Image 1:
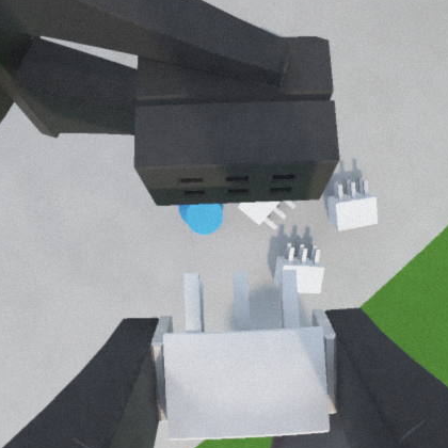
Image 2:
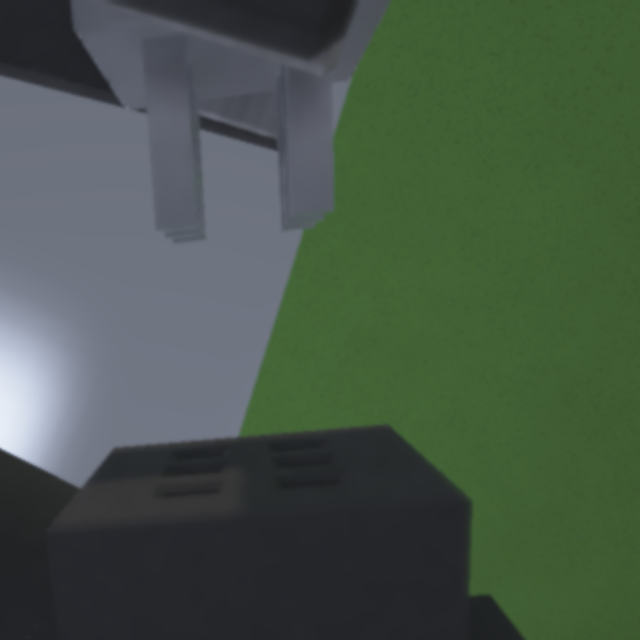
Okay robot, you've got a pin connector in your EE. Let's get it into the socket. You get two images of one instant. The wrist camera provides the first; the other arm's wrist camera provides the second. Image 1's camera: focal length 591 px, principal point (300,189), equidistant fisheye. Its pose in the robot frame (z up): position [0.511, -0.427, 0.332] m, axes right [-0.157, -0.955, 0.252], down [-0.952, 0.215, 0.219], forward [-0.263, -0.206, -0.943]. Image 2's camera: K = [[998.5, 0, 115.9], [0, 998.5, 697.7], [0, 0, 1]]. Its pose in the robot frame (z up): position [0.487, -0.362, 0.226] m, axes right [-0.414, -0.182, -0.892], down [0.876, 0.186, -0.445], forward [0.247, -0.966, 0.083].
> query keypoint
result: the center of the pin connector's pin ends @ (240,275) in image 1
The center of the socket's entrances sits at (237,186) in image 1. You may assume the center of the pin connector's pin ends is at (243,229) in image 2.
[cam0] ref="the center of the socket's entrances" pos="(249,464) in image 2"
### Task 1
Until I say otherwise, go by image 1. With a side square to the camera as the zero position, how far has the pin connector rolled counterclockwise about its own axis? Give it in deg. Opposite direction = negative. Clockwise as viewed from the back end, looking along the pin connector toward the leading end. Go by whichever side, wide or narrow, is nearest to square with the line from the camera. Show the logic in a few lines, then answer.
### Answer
Across its leading end, its midline runs from (186,277) to (293,272)
Square to the camera, that would run from (186,277) to (293,272)
So it's rolled about 0°
Answer: 0
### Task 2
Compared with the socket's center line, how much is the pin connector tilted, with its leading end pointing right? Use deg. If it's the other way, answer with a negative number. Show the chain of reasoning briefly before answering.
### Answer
Leading end at (240,275)
20 mm back along its center line: (246,391)
If it were straight, that would be at (246,391)
The difference has a component of 0.1 px left
At about 5.94 px/mm, that's 0.1 / 5.94 = 0.0 mm
Its back end leans asin(0.0 / 20) = 0° that way
Answer: 0
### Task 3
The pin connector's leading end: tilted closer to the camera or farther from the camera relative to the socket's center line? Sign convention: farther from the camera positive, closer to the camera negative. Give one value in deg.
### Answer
0
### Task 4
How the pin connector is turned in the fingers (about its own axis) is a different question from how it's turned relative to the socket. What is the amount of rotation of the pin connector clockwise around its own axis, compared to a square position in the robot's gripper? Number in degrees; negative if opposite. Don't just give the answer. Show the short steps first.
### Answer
Across its leading end, its midline runs from (186,277) to (293,272)
Square in the fingers, that would run from (186,277) to (293,272)
So it's rolled about 0°
Answer: 0
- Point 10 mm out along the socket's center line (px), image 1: (239,242)
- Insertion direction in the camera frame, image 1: [-0.06, -0.96, 0.26]
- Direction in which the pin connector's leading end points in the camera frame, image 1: [-0.06, -0.96, 0.26]
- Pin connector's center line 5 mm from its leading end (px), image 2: (239,145)
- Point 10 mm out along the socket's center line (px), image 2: (242,319)
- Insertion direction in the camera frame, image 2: [0.10, 0.93, 0.37]
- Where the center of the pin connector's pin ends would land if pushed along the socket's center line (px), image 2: (254,464)
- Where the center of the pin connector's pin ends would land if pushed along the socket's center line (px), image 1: (236,187)
